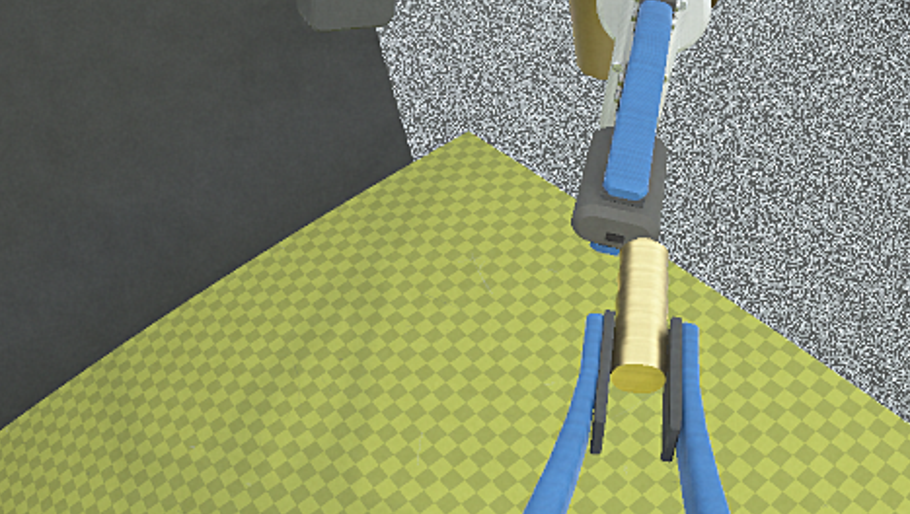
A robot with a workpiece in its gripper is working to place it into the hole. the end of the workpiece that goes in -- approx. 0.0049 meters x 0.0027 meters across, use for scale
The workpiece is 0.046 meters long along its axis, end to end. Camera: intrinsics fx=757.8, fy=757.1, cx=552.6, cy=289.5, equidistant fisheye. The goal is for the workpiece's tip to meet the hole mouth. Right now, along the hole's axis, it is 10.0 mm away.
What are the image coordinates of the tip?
[644, 240]
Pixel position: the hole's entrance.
[614, 238]
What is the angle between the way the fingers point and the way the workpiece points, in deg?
0
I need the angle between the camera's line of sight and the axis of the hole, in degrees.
41
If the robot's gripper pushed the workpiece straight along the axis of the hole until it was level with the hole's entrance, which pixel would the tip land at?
[647, 215]
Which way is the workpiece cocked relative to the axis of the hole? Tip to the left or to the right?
left
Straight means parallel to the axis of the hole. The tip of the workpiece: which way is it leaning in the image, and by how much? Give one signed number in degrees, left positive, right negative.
3°
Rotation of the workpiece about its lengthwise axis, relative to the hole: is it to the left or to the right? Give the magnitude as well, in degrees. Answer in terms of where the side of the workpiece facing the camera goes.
Can't tell exactly from this view: somewhere between 27 degrees left and 7 degrees right. A closer look or another angle would help.
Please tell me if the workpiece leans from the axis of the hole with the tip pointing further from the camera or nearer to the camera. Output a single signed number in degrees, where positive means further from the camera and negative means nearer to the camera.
2
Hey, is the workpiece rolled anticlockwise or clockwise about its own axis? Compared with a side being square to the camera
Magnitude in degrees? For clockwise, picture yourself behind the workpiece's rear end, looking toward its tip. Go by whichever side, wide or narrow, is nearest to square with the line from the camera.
Unclear from this view: somewhere between 26 degrees clockwise and 8 degrees anticlockwise. A closer look or another angle would help.
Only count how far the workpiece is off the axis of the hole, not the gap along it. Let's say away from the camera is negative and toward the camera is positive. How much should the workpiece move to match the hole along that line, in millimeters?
-10 mm
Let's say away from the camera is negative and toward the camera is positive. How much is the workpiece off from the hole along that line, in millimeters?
+10 mm
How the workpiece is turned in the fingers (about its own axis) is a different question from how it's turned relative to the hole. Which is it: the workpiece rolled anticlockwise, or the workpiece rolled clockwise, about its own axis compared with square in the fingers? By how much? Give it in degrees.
Unclear from this view: probably between 26 degrees clockwise and 8 degrees anticlockwise. I'd look again from closer, or from another side.
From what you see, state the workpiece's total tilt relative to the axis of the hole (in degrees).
4
